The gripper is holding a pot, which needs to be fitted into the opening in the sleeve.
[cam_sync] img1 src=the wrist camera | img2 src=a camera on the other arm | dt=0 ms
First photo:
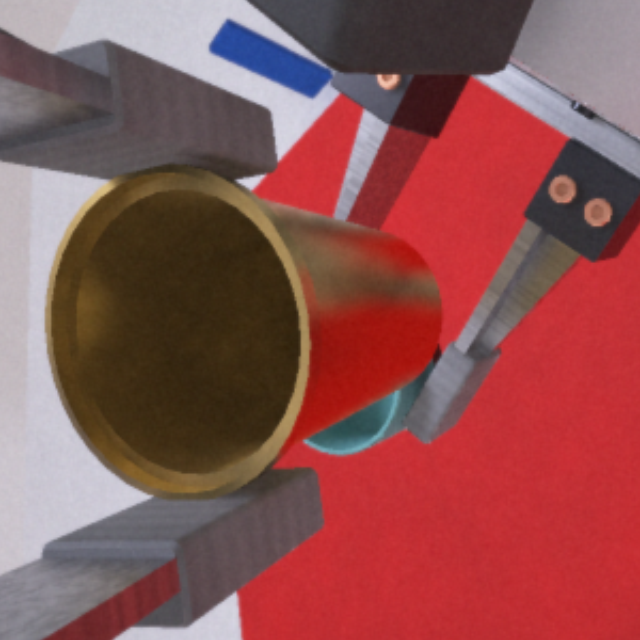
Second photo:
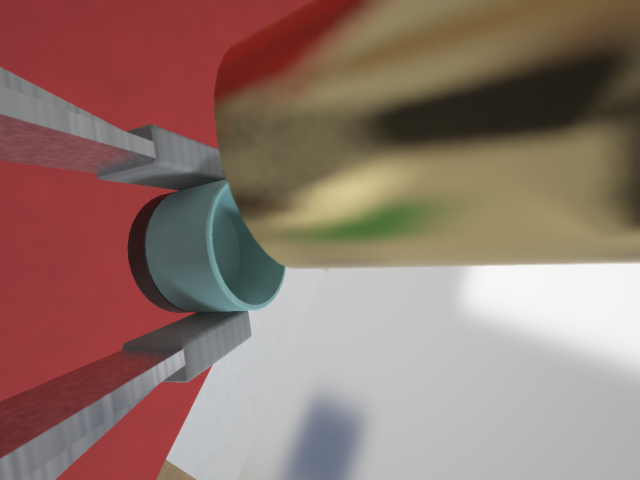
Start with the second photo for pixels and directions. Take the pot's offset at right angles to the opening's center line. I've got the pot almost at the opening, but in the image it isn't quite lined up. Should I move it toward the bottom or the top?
bottom

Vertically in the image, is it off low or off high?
High

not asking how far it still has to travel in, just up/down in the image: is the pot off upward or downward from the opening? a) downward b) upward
b

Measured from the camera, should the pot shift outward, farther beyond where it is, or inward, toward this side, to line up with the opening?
Outward

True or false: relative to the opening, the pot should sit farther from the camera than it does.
True
